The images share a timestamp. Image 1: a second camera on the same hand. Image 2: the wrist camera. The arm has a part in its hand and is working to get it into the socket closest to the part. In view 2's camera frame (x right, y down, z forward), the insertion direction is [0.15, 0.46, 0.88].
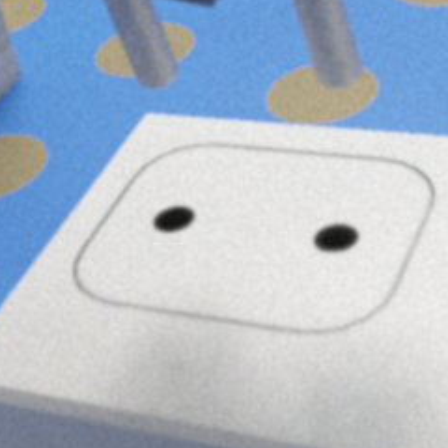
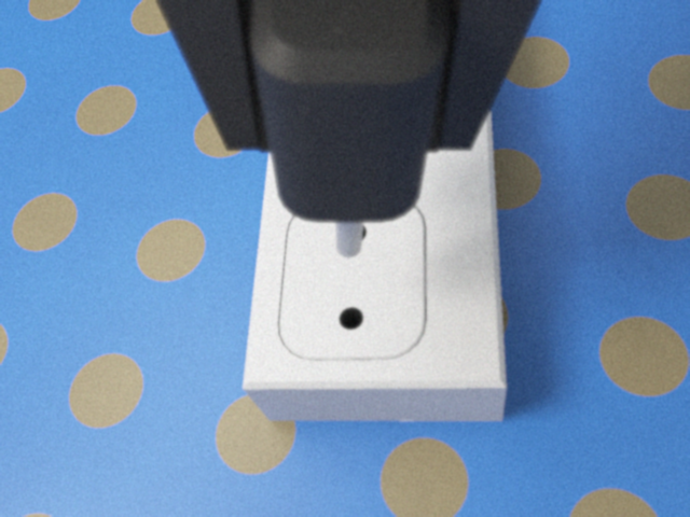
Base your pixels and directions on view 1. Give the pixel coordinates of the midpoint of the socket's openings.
(252, 228)
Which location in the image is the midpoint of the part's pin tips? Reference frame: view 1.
(247, 77)
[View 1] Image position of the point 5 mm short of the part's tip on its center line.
(233, 37)
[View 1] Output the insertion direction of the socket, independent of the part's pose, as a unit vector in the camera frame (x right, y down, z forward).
[0.20, 0.82, 0.53]
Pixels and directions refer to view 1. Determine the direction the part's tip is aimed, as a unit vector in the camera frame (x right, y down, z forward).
[0.30, 0.73, 0.61]
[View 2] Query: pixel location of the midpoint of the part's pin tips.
(349, 199)
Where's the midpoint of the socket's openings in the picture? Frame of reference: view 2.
(353, 274)
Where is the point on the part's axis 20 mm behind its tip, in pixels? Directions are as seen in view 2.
(349, 133)
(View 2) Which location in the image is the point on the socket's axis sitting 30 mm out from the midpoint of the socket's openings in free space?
(327, 191)
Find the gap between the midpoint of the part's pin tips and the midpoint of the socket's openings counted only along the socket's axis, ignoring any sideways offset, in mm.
20.9
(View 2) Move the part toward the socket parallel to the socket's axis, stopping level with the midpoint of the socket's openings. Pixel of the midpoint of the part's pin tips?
(364, 255)
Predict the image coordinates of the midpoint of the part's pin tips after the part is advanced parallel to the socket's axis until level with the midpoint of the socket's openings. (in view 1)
(282, 244)
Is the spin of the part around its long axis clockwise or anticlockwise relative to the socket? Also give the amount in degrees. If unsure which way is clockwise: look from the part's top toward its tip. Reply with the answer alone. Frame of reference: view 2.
2 deg anticlockwise
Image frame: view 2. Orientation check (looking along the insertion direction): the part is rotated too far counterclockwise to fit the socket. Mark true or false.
True
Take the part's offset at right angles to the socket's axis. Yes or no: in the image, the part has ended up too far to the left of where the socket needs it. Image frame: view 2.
No
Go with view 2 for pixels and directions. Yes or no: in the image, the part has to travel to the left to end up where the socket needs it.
Yes
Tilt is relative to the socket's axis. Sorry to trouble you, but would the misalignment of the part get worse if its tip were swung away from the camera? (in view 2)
Yes
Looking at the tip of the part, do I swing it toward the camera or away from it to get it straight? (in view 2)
Toward
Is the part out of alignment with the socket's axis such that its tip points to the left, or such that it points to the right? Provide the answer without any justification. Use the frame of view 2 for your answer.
left
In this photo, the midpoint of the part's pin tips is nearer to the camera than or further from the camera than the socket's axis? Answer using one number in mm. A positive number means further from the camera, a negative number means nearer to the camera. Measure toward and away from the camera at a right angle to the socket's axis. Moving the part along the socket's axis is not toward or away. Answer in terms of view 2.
3.5
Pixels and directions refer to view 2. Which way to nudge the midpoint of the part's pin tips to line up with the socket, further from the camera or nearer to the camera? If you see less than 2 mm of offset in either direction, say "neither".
nearer
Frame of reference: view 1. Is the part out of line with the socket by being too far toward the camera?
Yes
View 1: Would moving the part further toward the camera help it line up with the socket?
No
